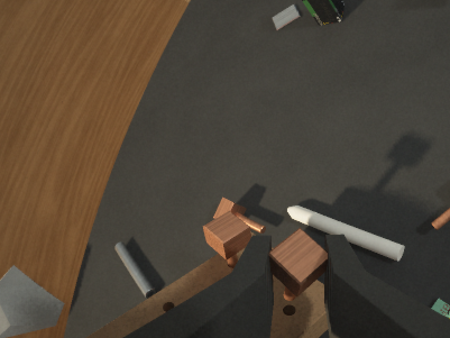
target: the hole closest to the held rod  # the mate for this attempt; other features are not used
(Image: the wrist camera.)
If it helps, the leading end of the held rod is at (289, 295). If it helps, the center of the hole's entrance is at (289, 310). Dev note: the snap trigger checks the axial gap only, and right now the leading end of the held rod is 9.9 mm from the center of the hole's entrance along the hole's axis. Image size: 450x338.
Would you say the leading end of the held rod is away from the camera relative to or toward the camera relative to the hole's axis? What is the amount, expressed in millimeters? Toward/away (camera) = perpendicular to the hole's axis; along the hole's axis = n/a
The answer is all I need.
Toward, 0.6 mm
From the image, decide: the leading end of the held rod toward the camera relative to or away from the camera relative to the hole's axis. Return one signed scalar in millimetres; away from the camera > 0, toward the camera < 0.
-0.6
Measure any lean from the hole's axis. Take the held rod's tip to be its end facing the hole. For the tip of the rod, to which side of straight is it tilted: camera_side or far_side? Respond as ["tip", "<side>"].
["tip", "far_side"]
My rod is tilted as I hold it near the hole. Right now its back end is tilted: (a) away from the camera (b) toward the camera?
b
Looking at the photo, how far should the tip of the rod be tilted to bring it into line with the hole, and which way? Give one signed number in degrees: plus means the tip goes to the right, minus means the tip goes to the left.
6°
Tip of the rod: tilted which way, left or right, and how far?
6° to the left
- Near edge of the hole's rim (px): (289, 315)
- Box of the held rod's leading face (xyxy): [283, 289, 295, 301]
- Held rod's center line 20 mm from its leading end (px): (296, 270)
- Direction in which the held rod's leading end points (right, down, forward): [-0.13, 0.65, 0.75]
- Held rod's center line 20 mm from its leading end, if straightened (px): (288, 256)
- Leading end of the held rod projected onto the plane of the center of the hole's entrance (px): (290, 311)
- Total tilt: 16°
